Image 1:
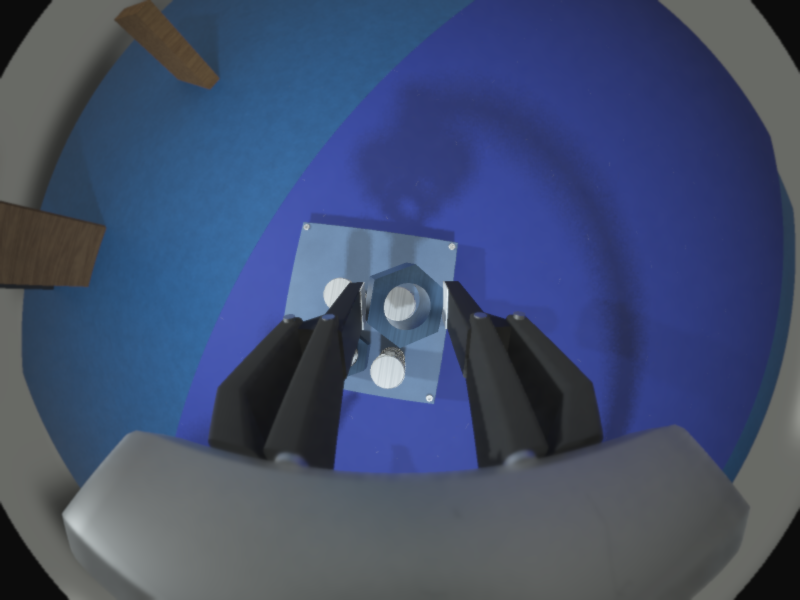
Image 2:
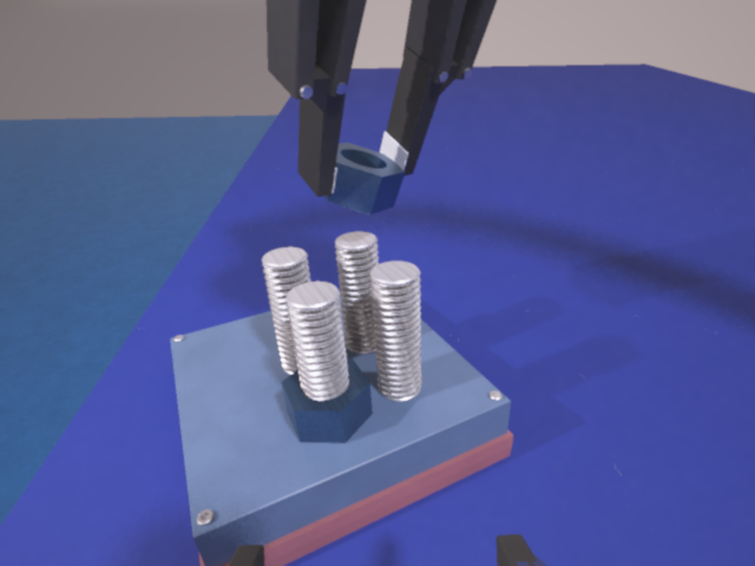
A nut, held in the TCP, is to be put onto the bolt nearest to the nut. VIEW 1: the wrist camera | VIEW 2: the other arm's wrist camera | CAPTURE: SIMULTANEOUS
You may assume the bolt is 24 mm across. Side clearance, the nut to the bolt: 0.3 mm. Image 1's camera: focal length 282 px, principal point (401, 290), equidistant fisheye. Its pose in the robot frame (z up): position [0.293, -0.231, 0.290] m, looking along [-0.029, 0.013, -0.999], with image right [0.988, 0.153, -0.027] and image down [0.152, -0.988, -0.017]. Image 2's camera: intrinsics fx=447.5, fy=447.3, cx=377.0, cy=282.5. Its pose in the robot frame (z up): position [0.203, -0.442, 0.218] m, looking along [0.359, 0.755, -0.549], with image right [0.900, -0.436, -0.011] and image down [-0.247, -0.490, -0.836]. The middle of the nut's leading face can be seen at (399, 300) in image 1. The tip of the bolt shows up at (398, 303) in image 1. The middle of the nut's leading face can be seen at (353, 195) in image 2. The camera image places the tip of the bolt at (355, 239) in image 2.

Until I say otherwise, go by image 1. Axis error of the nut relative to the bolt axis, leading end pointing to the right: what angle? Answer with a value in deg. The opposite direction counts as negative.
-14
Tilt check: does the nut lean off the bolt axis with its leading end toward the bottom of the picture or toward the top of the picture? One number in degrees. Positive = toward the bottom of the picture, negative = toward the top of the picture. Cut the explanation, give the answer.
-14
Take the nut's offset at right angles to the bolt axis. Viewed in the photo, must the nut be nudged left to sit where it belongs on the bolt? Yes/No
Yes
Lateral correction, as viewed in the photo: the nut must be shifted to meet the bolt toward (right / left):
Left
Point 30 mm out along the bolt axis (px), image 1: (397, 299)
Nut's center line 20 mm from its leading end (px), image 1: (407, 306)
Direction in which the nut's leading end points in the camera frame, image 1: [-0.22, -0.13, 0.97]
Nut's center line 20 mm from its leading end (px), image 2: (363, 159)
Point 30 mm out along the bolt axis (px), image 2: (351, 185)
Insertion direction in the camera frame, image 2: [0.06, 0.88, 0.47]
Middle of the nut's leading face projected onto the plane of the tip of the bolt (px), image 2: (357, 238)
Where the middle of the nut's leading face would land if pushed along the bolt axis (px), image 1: (399, 303)
